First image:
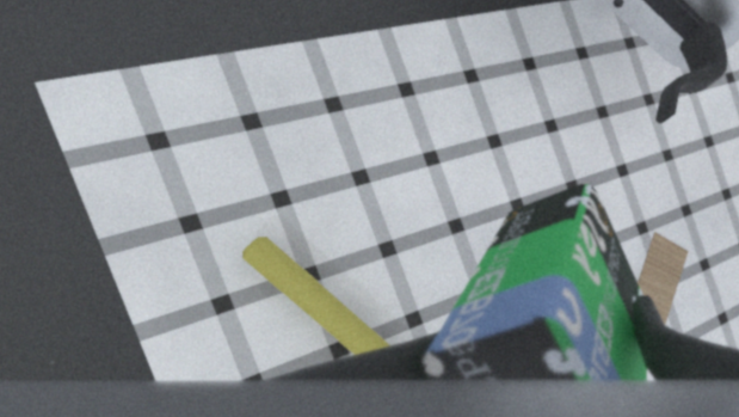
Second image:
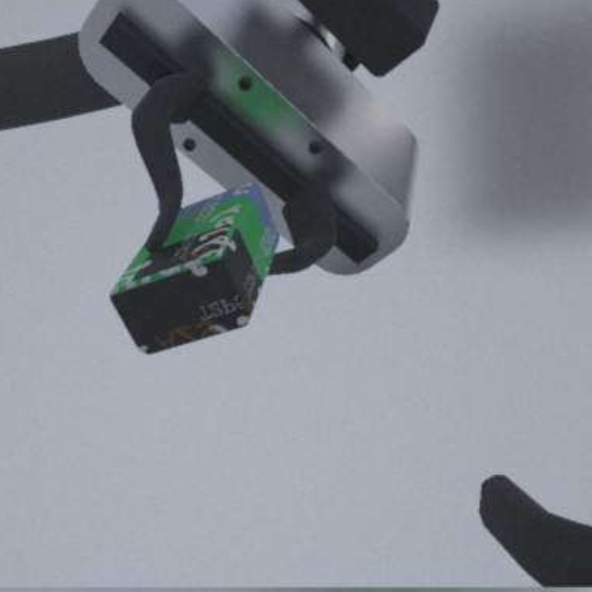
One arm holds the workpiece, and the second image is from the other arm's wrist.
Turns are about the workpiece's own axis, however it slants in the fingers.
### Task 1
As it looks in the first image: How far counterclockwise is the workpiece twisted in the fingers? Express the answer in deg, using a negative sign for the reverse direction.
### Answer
+25
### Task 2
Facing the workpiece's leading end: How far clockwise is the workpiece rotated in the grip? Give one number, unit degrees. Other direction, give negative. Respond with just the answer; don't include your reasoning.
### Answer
+25
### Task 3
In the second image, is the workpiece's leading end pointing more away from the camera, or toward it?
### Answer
Toward
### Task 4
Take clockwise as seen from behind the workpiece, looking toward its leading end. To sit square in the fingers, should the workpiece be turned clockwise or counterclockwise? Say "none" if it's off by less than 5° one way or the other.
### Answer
Clockwise
